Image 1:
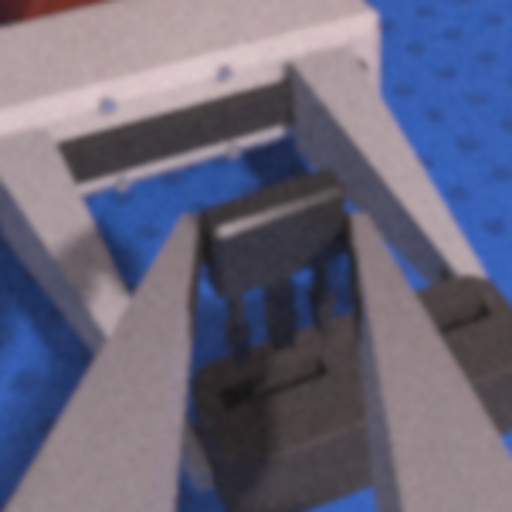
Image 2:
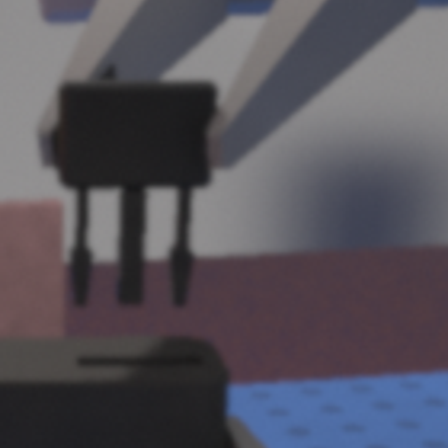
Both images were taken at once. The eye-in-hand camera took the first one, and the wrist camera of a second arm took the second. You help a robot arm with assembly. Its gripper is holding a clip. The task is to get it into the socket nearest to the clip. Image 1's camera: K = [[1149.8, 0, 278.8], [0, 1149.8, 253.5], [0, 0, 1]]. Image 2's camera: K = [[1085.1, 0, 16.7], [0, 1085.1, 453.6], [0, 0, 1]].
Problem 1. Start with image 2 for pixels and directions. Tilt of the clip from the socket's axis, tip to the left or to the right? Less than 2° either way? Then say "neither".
neither

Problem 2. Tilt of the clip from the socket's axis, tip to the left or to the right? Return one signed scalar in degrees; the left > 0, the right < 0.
1
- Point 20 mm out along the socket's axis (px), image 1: (270, 311)

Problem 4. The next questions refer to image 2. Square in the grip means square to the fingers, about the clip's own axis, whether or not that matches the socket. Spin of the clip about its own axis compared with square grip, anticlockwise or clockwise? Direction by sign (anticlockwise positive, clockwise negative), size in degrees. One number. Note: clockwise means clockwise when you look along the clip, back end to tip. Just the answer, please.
25
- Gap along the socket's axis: 10 mm
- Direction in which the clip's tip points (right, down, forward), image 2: [0.00, 0.92, 0.39]
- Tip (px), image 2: (128, 303)
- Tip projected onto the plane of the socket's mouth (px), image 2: (127, 361)
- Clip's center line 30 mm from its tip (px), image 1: (274, 224)
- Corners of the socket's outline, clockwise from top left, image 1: (215, 390), (318, 354), (330, 373), (225, 411)

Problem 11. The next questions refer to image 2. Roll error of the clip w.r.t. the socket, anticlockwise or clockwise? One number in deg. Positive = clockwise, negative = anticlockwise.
-2
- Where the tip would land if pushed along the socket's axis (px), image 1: (282, 378)
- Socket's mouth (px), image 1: (273, 382)
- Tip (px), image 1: (281, 343)
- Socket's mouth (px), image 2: (139, 361)

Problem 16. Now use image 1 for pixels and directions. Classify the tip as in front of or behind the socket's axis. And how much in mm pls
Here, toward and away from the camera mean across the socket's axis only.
Behind, 1 mm
